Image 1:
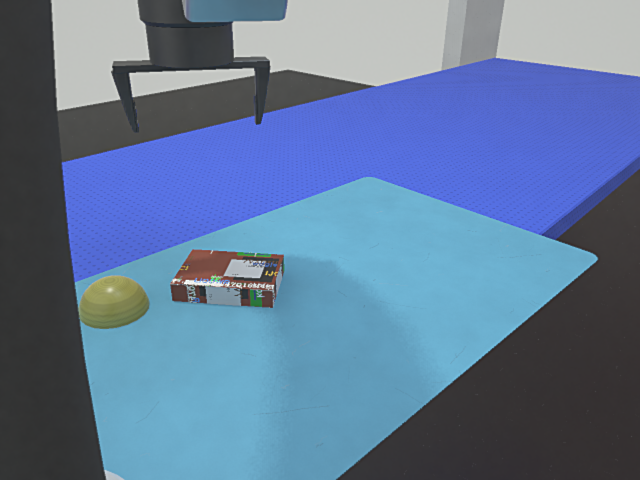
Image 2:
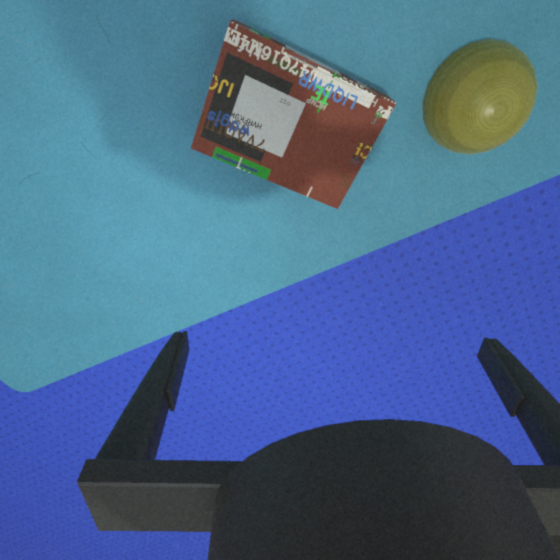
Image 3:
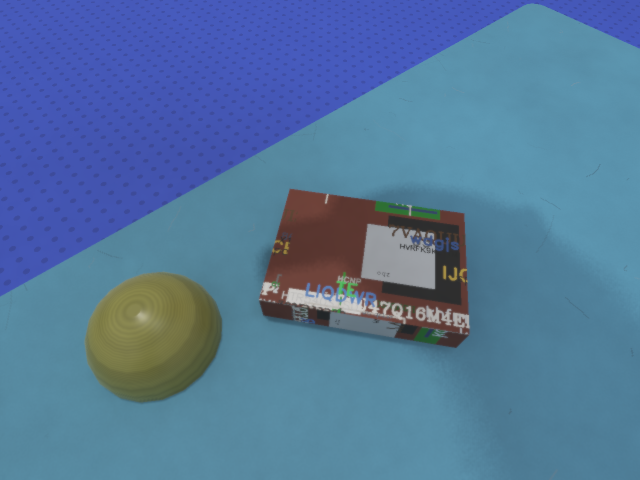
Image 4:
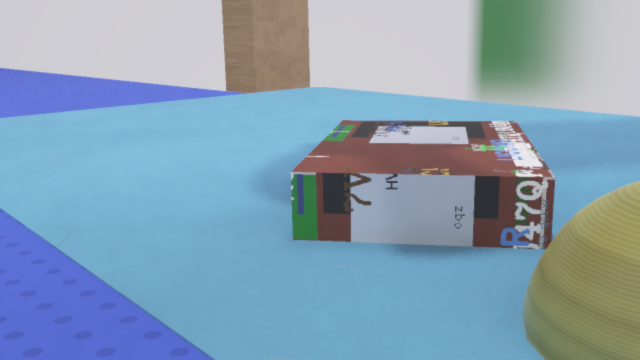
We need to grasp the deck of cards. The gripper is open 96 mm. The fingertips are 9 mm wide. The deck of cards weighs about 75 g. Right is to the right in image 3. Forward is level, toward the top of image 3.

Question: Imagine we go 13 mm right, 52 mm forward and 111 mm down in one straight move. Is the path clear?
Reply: Yes
